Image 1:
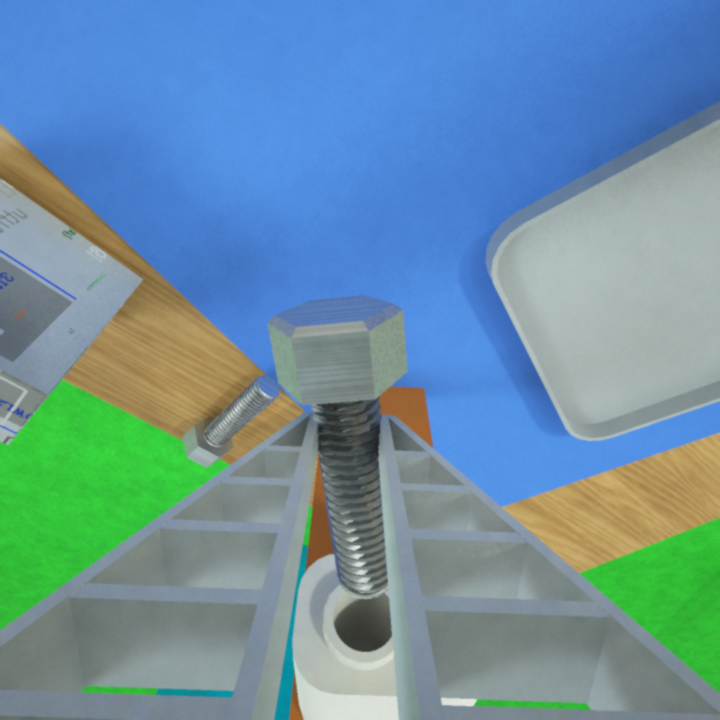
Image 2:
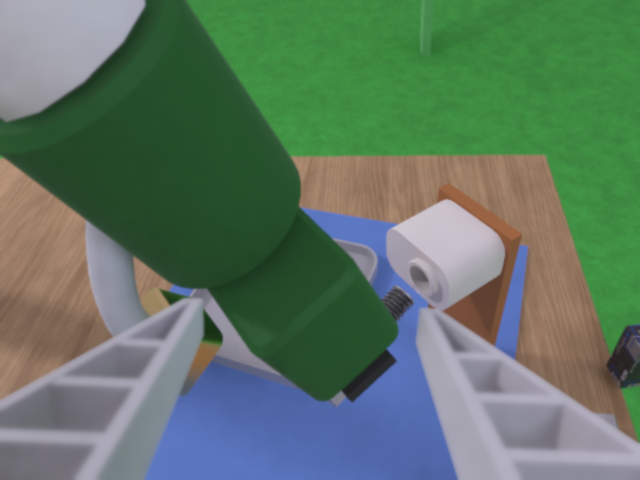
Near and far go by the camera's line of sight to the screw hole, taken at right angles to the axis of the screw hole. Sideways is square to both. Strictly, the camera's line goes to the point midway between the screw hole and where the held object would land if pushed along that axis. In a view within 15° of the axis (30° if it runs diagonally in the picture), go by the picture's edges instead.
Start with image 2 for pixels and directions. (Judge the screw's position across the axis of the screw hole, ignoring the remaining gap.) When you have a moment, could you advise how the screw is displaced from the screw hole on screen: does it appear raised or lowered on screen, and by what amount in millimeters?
Lowered, 3 mm
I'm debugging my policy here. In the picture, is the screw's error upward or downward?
Downward
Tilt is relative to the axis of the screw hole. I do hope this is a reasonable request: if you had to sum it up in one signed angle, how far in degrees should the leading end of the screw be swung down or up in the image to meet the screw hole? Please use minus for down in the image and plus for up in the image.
-16°
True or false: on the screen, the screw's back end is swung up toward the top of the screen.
False
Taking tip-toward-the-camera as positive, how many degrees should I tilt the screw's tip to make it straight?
-10 degrees
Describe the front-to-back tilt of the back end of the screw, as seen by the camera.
Leaning away from the camera
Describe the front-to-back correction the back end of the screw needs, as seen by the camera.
Leaning toward the camera
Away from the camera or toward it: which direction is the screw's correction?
Toward the camera.
